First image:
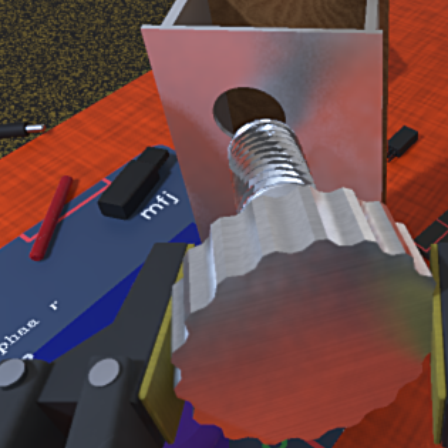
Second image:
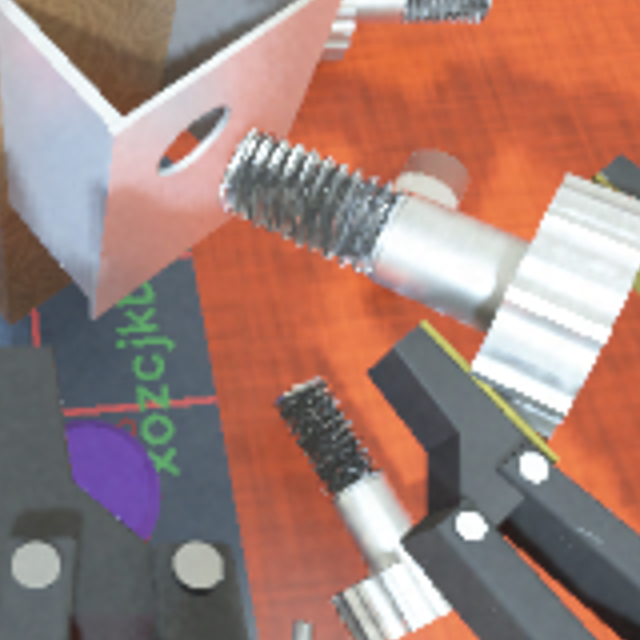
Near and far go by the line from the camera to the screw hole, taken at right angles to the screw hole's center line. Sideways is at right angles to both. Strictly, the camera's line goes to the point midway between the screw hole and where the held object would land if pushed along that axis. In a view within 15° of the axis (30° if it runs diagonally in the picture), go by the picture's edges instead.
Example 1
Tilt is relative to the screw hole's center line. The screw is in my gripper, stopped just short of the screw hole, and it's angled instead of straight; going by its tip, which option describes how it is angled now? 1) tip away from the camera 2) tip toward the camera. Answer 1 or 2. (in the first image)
1
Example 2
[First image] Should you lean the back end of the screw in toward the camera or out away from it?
away
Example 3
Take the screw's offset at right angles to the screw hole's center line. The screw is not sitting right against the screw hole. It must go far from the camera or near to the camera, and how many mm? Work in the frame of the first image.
Near to the camera, by 2.2 mm.
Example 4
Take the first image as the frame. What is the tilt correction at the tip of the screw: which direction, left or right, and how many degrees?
Right, 13°
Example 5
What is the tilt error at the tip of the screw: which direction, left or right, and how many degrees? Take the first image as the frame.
Left, 13°
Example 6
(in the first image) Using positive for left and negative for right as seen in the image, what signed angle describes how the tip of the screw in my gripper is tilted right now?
13°
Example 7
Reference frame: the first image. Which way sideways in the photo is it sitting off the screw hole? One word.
right
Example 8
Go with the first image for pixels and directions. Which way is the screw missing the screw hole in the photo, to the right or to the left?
It's missing it to the right.
